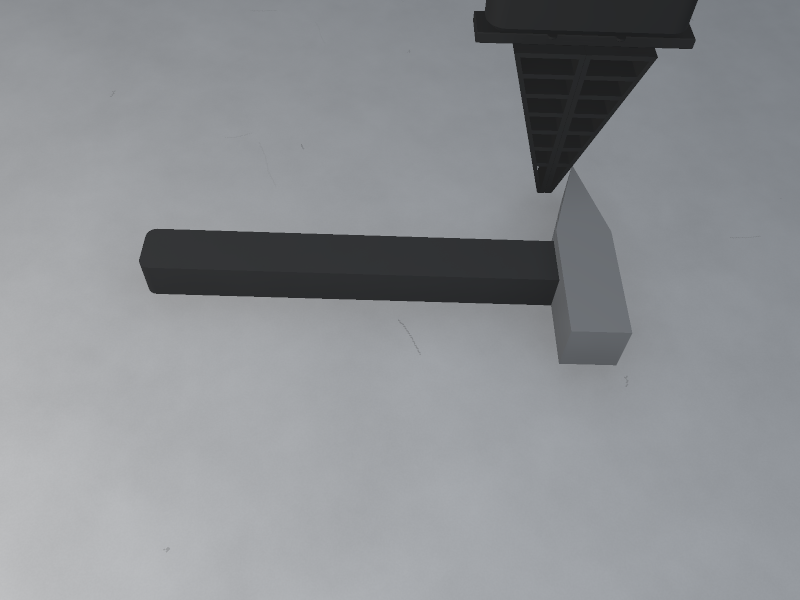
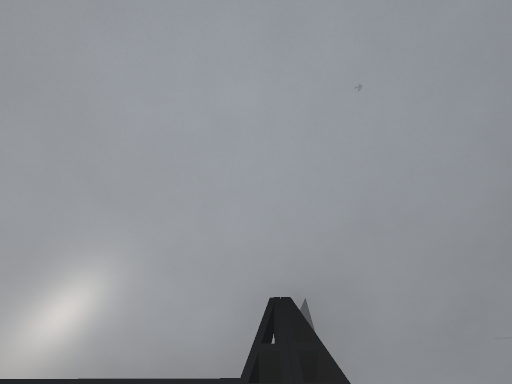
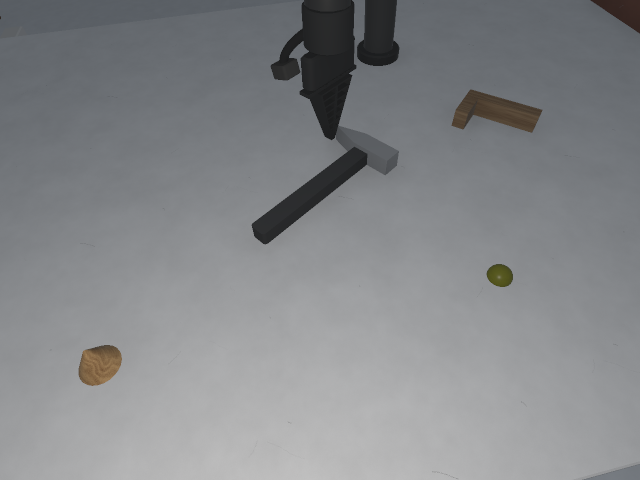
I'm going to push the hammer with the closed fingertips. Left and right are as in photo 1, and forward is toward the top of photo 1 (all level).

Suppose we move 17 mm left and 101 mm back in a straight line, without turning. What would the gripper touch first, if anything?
The hammer
